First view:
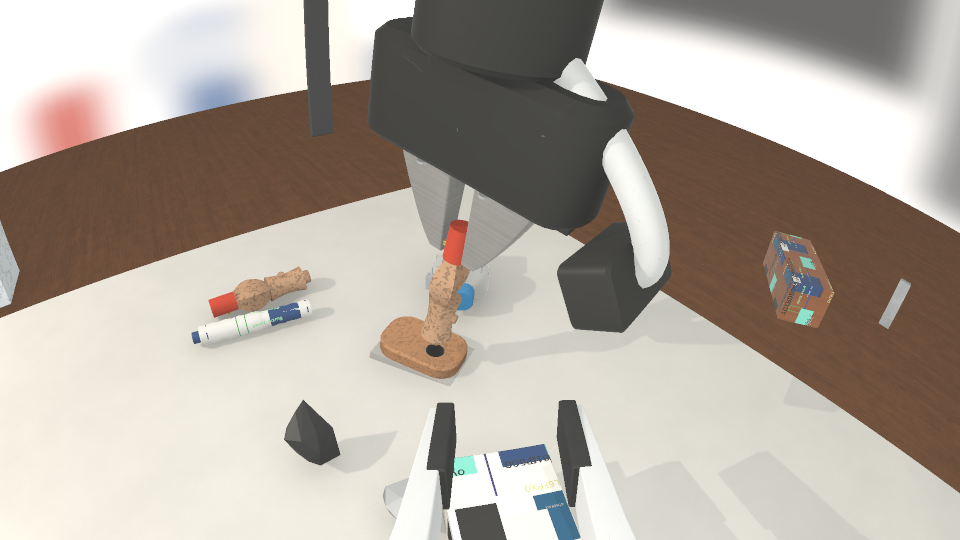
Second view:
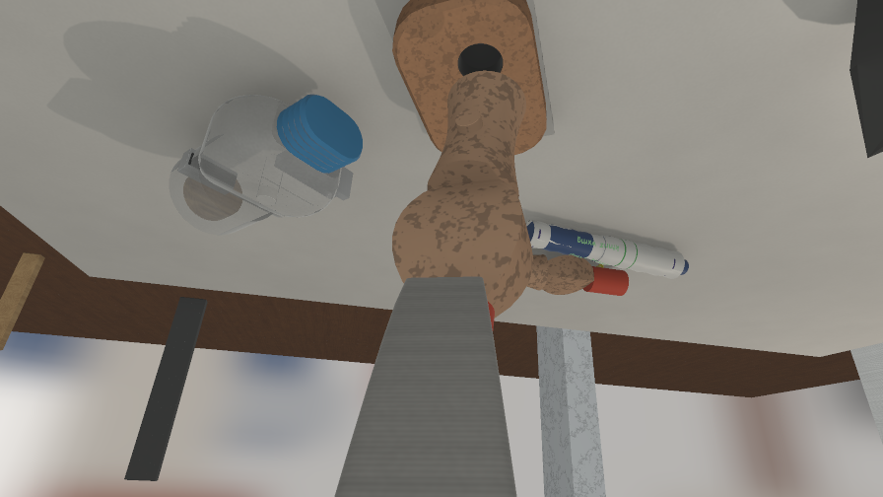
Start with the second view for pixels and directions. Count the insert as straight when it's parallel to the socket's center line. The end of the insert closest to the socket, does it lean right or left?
It leans right.
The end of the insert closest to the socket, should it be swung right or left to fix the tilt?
It should be swung left.
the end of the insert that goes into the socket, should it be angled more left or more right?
left
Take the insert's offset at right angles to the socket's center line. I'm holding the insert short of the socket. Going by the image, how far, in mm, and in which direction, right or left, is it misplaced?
2 mm, right
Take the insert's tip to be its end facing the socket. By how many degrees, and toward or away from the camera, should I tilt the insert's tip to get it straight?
4 degrees, toward the camera.
